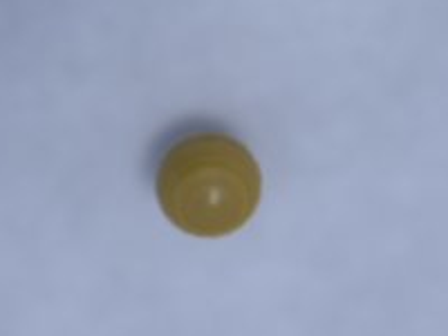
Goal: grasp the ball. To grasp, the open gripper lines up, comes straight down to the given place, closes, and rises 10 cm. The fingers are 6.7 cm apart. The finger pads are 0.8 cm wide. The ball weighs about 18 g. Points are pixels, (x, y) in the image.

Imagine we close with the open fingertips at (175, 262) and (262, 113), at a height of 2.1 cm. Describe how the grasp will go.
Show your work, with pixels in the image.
Way in: clear.
The fingers overlap it by 1.8 cm from their tips.
Width at the pads: 3.8 cm
Once gripped, the pads press on it about 10° from head-on.
Weight: about 18 g
Center of mass: (208, 184), 0.4 cm horizontally from the middle of where it's gripped
The pads can hold that.
Answer: It's held firmly, and lifts cleanly.
